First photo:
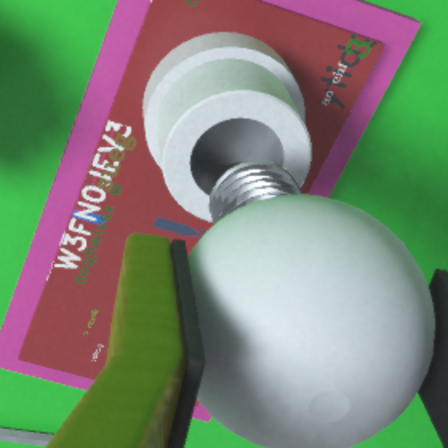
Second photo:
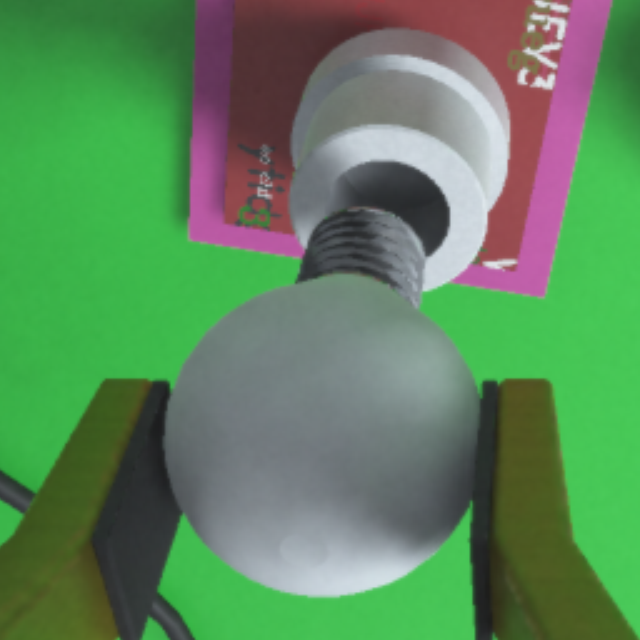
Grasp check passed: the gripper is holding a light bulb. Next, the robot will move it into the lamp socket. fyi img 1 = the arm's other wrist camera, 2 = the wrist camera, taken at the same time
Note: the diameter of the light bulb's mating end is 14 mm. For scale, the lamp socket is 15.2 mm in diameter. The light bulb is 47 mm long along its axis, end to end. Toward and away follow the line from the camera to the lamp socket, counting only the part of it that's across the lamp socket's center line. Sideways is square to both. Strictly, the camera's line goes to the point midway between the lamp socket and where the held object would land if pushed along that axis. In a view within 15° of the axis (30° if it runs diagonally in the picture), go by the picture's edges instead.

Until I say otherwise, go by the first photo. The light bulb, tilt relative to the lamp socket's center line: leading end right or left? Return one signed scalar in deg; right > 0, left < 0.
-1
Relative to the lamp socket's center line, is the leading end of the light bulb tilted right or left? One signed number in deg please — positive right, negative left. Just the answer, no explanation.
-1
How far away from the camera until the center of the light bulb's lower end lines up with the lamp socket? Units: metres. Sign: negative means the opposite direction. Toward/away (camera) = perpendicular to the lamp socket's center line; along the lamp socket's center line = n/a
-0.0016
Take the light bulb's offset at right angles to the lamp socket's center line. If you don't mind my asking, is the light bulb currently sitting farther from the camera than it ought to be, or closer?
farther
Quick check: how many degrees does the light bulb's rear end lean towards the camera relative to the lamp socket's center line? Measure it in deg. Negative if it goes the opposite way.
1
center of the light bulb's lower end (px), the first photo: [253, 199]
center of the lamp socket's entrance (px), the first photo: [236, 161]
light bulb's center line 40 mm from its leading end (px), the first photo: [313, 364]
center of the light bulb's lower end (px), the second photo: [366, 254]
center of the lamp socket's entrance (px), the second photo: [388, 215]
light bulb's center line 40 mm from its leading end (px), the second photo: [315, 495]
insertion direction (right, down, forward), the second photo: [0.00, -0.62, 0.79]
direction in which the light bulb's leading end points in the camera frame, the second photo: [0.00, -0.63, 0.78]
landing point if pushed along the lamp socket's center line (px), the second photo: [376, 207]
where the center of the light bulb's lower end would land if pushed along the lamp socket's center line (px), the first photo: [243, 168]
